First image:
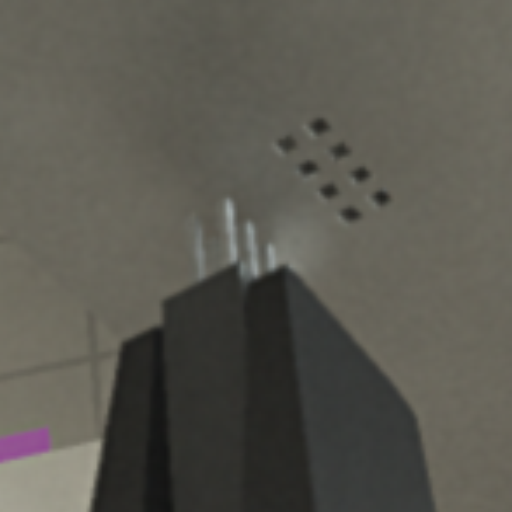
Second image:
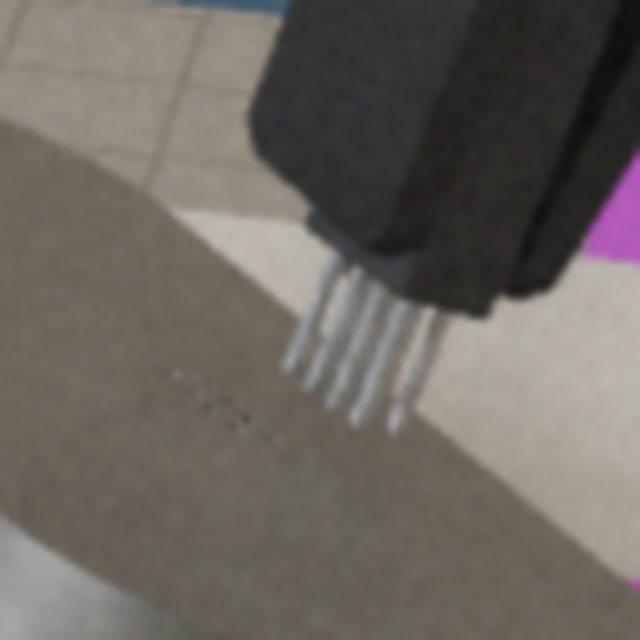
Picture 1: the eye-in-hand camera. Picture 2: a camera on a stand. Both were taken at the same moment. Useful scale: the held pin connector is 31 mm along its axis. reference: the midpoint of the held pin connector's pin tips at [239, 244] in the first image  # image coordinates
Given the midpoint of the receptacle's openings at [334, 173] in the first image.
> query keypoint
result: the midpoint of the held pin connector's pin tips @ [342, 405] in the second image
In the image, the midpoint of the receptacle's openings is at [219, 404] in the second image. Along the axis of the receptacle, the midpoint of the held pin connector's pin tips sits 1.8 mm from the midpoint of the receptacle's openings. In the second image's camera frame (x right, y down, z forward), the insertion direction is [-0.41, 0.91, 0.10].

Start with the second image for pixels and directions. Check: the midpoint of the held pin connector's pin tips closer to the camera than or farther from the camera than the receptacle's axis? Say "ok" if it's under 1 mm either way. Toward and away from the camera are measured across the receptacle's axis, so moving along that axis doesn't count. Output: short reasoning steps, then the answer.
The second image: leading end at [342, 405], receptacle at [219, 404]
The first image: leading end at [239, 244], receptacle at [334, 173]
Let g be the gap along the axis, d the offset away from the second image's camera, and s the offset to the right in the second image
s ≈ 6.1 mm
In the second image it looks 2.8 mm out along the axis: 0.98 g + 0.21 d = 2.8
In the first image it looks 4.2 mm out along the axis: 0.66 g + 0.74 d - 0.11 s = 4.2
Solving: g = 1.8 mm, d = 5.0 mm
=> farther
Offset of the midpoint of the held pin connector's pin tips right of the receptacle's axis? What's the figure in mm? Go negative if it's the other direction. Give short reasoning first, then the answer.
Leading end at [342, 405], receptacle at [219, 404]
Gap along the axis ≈ 1.8 mm
Pushed straight in, it lands at [328, 434]
Its miss has a component of 112.0 px right
Scale that way ≈ 18.24 px/mm
Offset = 112.0 / 18.24 = 6.1 mm
=> 6.1
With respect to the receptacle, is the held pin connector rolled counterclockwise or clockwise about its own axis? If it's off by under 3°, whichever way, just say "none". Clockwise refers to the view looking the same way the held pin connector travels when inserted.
none
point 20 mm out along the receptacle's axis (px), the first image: [352, 391]
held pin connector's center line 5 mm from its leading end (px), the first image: [245, 296]
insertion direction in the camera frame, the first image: [-0.03, -0.75, 0.66]
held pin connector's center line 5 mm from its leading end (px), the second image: [375, 322]
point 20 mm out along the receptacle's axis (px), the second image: [370, 75]
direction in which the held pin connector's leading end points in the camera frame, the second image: [-0.37, 0.93, 0.08]
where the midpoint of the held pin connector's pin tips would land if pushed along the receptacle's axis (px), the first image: [239, 226]
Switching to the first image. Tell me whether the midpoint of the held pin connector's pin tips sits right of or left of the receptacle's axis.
left
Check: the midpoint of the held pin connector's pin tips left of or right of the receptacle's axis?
left
